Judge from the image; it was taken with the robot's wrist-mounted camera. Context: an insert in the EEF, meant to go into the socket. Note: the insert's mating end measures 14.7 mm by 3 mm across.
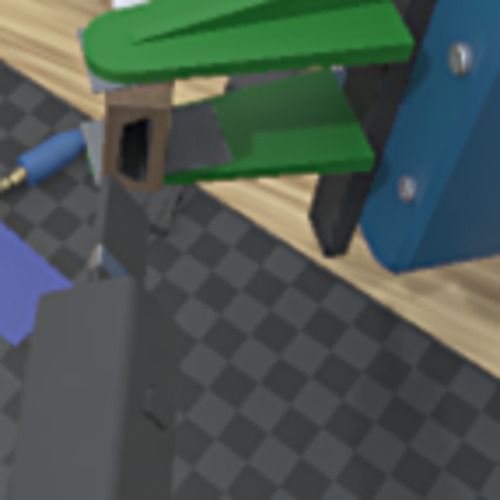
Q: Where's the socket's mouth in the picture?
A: (134, 150)
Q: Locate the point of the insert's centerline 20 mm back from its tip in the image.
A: (112, 301)
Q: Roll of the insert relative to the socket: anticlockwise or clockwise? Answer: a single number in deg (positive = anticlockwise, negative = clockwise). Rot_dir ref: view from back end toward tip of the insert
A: +31
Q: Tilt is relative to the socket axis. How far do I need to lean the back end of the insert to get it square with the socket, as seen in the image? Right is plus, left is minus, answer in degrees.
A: 2°
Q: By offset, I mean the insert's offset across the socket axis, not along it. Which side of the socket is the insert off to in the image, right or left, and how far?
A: Left, 1.3 mm
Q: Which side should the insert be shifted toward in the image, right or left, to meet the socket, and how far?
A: Right, 1.3 mm
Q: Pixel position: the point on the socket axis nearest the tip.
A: (131, 202)
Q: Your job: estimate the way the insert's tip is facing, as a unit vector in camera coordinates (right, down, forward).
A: [0.11, -0.83, 0.55]
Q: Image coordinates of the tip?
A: (123, 197)
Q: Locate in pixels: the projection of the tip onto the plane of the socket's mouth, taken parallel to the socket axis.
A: (127, 145)
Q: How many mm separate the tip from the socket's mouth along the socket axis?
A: 11.4 mm
